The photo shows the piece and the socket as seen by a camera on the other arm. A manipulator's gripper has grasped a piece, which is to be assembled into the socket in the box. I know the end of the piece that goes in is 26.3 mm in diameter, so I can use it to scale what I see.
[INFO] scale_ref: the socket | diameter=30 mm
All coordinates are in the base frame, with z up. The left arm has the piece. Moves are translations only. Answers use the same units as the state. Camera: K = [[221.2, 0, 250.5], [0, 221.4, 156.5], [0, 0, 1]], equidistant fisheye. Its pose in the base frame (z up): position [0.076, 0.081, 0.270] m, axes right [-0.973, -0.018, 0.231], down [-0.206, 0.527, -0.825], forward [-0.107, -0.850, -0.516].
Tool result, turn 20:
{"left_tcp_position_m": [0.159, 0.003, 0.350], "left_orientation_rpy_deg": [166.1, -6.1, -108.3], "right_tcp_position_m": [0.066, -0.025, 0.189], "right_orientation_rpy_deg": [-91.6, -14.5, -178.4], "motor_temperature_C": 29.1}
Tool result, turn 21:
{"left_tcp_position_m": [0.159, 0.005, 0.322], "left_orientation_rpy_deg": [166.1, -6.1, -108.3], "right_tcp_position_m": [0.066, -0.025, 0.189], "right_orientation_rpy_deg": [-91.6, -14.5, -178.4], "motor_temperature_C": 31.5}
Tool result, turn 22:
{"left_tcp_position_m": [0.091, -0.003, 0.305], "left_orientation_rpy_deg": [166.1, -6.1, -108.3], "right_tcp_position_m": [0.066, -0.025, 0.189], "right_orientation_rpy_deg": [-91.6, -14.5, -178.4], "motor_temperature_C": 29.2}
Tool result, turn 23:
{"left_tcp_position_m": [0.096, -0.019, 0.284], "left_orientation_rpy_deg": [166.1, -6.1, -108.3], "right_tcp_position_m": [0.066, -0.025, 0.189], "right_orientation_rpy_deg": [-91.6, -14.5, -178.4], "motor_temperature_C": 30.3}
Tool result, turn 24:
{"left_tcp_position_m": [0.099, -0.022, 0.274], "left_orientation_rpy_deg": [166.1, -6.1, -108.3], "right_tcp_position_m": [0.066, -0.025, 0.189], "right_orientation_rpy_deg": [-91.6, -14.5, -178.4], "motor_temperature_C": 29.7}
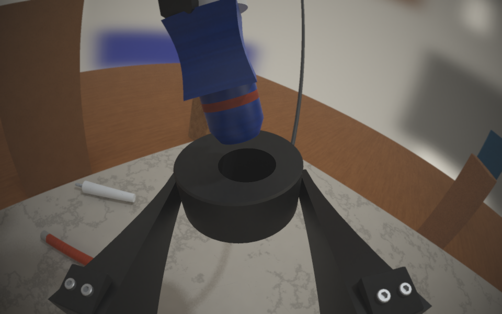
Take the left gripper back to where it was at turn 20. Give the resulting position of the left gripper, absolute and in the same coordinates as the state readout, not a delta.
[0.159, 0.003, 0.350]

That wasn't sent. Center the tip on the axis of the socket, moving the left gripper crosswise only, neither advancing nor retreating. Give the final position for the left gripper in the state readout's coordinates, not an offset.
[0.096, -0.021, 0.275]
